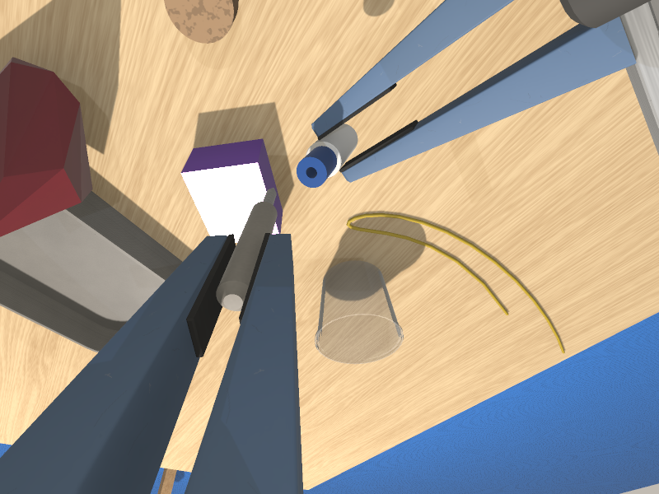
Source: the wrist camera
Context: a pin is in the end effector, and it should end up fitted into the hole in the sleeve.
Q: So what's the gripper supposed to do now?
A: Tilt the pin's rear end 15° to the left, pivoting on its tip. Shift the pin 13.8 mm to the right and 6.6 mm toward the top of the picture. Then slide it straight in.
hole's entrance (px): (311, 172)
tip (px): (273, 188)
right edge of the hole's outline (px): (317, 173)
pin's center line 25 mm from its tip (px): (262, 218)
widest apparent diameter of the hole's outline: 12 px
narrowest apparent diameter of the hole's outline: 10 px
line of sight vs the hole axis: 24°
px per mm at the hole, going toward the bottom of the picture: 2.9
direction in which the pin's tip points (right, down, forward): [-0.01, -0.48, 0.88]
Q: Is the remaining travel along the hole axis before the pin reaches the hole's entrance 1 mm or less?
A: yes
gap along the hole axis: 0.2 mm
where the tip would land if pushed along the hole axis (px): (273, 188)
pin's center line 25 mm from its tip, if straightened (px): (241, 217)
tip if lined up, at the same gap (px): (311, 172)
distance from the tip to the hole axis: 15.3 mm
